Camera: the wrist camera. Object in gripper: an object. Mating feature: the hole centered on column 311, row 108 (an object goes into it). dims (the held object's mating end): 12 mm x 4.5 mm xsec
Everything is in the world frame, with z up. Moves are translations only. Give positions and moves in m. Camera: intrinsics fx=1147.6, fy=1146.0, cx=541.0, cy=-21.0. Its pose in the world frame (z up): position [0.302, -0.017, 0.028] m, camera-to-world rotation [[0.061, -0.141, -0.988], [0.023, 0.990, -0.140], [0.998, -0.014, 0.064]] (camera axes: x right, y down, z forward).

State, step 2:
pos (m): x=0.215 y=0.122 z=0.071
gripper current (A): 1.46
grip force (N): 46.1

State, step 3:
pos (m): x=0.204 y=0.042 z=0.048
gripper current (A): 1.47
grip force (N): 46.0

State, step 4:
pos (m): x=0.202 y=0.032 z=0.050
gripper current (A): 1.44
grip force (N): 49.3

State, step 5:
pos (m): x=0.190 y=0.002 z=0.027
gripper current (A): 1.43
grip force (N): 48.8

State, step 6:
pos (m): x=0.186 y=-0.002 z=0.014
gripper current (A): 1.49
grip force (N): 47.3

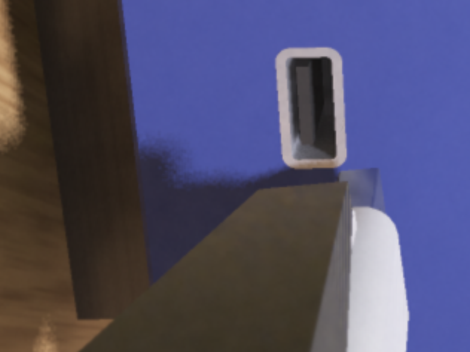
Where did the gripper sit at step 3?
x=0.204 y=0.042 z=0.048

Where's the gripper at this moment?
x=0.186 y=-0.002 z=0.014

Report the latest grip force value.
47.3 N

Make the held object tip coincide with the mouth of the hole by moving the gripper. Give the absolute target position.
x=0.186 y=-0.014 z=0.008
